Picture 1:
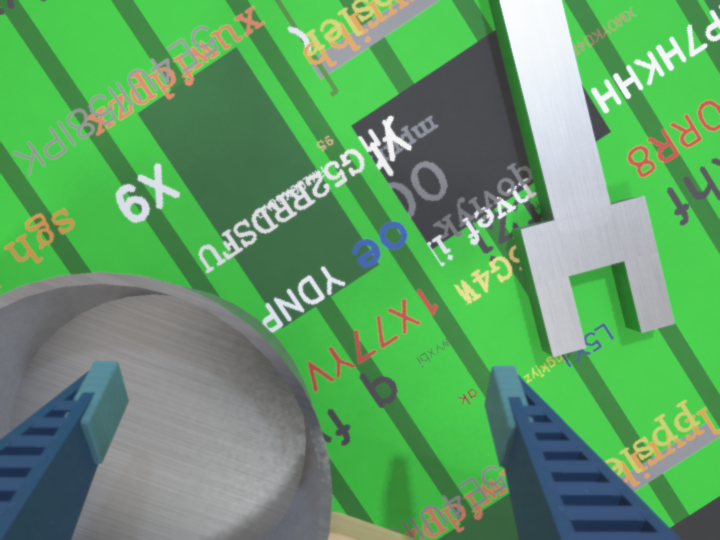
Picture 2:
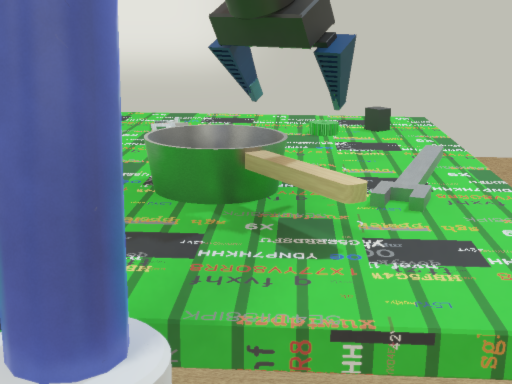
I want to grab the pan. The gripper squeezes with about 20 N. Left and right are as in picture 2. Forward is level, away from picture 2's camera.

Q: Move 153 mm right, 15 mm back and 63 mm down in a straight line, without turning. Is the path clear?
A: Yes
